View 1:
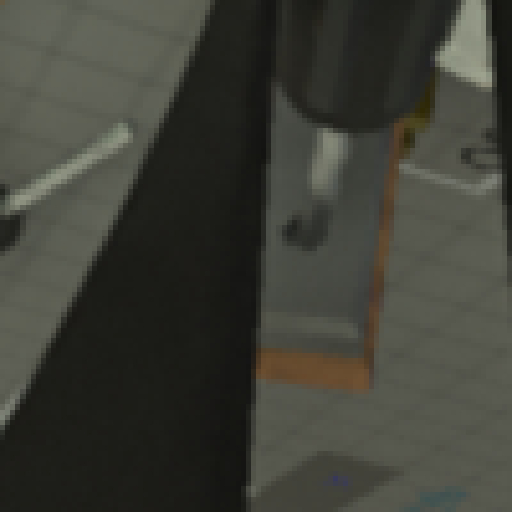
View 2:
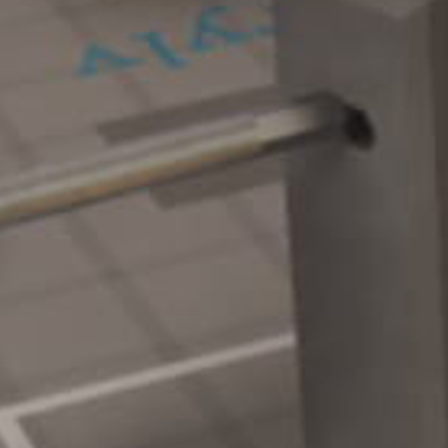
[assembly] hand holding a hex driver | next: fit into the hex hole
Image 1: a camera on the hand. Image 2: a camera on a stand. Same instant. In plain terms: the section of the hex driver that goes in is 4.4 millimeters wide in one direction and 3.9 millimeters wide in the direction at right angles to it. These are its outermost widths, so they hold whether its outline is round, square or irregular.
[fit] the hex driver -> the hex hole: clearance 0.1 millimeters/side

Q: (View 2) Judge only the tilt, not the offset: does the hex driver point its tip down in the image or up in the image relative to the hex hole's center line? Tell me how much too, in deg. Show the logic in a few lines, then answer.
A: Tip at (333, 112)
30 mm back along its center line: (57, 187)
If it were straight, that would be at (84, 236)
The difference has a component of 56.8 px up in the image
At about 11.83 px/mm, that's 56.8 / 11.83 = 4.8 mm
Its tail end leans asin(4.8 / 30) = 9° that way, so its tip points down in the image
Final answer: Down, 9°
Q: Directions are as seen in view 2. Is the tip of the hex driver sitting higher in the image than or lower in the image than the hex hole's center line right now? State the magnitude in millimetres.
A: Higher, 2.3 mm
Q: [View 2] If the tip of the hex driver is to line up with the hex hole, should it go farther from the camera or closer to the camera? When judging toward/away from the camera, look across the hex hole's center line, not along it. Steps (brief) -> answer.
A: View 2: tip at (333, 112), hex hole at (354, 130)
View 1: tip at (310, 238), hex hole at (297, 229)
Let g be the gap along the axis, d the offset away from view 2's camera, and s the offset downward in view 2
s ≈ -2.3 mm
In view 2 it looks 0.9 mm out along the axis: 0.78 g + 0.63 d = 0.9
In view 1 it looks 1.7 mm across the axis (right is positive): 0.93 d - 0.37 s = 1.7
Solving: g = 0.4 mm, d = 0.9 mm
Final answer: Closer
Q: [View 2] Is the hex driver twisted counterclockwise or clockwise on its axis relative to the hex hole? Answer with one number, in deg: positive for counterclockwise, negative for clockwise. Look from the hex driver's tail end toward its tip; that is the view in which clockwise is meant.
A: 4
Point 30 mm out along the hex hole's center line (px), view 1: (290, 132)
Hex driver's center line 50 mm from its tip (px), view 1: (339, 114)
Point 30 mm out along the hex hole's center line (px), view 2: (106, 256)
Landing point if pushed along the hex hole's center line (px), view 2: (337, 110)
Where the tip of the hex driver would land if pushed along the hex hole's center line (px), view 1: (310, 240)
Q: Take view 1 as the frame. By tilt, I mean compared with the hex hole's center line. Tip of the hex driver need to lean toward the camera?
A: Yes
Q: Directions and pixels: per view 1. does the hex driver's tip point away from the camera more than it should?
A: yes
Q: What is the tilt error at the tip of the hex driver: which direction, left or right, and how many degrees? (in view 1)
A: Left, 5°
